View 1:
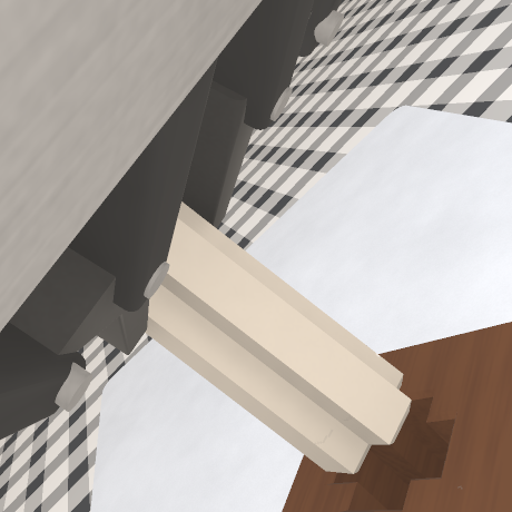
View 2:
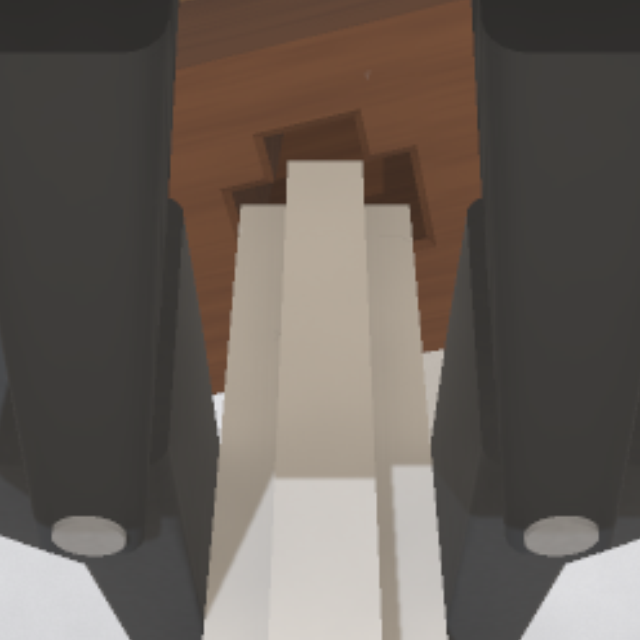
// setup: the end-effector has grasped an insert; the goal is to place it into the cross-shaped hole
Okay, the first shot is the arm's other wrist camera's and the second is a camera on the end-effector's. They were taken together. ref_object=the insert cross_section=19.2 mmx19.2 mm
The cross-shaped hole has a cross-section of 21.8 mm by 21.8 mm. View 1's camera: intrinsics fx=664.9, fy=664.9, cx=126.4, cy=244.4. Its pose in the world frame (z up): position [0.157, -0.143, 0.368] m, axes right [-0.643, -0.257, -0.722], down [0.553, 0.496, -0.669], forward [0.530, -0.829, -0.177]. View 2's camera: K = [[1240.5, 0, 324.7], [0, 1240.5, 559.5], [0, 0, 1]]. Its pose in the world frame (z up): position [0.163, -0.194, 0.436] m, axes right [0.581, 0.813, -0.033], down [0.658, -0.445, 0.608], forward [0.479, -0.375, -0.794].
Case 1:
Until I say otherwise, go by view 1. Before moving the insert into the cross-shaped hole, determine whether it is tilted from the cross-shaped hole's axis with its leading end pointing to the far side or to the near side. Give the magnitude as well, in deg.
near side, 8°
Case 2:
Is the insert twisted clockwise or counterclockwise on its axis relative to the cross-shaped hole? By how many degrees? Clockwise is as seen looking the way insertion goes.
clockwise, 14°
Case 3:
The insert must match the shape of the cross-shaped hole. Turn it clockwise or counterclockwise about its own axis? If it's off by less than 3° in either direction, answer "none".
counterclockwise
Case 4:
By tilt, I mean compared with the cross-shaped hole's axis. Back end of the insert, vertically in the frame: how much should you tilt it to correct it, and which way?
6°, up
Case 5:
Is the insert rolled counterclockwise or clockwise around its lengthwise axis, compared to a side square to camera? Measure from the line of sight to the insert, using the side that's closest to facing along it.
counterclockwise
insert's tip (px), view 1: [369, 427]
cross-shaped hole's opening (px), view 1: [387, 449]
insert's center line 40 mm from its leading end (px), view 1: [182, 282]
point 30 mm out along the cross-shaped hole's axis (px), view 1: [267, 335]
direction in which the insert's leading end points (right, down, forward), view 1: [0.79, 0.61, 0.04]
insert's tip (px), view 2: [325, 231]
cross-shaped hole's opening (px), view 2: [329, 218]
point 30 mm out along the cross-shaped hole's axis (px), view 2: [321, 333]
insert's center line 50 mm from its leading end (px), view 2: [325, 536]
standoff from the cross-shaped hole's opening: 5.7 mm
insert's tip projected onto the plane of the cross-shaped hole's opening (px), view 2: [326, 212]
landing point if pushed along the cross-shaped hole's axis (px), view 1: [391, 447]
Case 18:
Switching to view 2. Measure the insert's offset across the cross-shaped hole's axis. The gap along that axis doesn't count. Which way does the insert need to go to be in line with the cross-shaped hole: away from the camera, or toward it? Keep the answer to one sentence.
It needs to go away from the camera.
